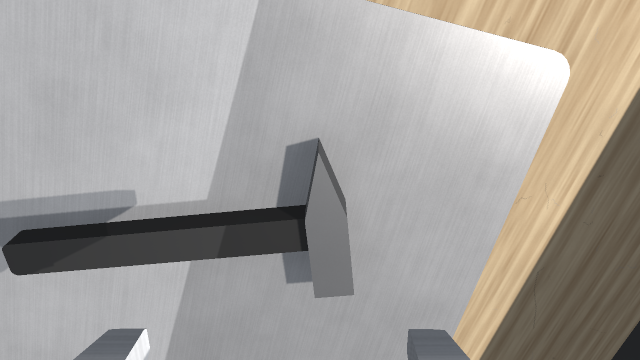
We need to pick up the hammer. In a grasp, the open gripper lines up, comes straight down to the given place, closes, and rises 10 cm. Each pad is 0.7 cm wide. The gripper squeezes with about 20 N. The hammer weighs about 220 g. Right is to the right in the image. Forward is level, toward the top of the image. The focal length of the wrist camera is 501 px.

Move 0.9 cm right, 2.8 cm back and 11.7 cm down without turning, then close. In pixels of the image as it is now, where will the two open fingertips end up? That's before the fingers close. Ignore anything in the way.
(259, 209) and (384, 209)

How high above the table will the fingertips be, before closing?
2.5 cm

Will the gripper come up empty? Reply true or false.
true
